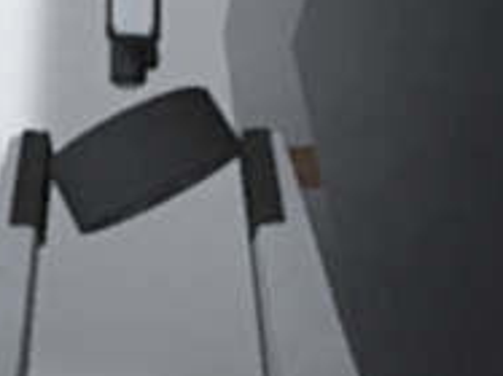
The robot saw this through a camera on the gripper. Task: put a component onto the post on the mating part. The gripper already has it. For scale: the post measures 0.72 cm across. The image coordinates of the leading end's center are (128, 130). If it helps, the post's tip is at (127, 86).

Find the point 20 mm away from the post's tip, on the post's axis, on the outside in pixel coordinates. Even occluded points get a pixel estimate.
(126, 194)
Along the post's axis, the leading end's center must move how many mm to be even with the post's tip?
7.5 mm
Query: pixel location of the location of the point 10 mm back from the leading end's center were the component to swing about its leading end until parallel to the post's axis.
(127, 183)
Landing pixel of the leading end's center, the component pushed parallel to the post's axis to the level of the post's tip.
(128, 91)
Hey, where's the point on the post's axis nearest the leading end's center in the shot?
(127, 126)
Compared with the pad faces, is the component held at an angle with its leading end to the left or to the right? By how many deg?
Left, 27.5°
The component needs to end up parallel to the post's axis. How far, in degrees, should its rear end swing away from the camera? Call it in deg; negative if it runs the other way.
3.3
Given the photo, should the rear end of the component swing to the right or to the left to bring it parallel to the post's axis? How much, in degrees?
Left, 28.0°
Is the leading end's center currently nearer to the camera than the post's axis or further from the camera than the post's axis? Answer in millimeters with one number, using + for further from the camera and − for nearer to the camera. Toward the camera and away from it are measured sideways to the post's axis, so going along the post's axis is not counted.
3.8
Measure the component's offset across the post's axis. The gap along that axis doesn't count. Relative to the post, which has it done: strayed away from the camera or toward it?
away
